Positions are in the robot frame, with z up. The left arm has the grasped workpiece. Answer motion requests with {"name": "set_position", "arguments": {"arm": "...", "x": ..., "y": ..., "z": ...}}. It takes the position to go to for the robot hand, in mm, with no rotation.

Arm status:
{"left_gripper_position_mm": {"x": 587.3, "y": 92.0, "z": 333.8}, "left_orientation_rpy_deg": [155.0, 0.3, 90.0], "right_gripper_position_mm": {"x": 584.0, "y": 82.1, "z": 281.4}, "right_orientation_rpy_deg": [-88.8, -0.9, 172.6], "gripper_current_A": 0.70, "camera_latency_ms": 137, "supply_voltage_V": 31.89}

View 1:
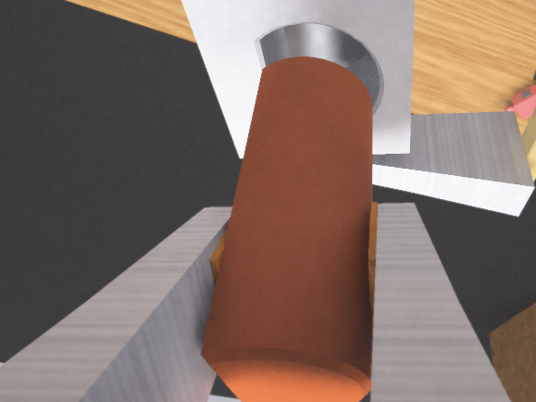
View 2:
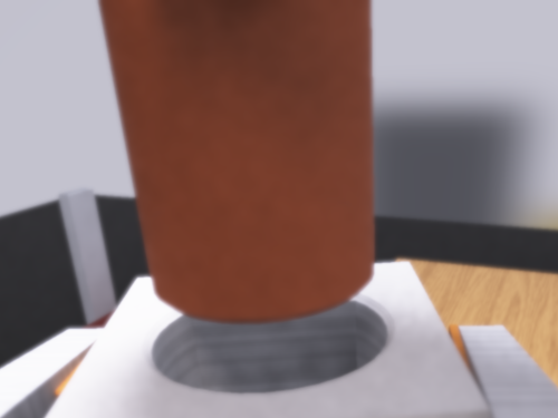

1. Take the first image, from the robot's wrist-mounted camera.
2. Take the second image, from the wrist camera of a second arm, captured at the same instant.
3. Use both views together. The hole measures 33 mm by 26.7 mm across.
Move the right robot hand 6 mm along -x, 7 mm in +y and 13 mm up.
{"name": "set_position", "arguments": {"arm": "right", "x": 578.0, "y": 89.1, "z": 294.4}}
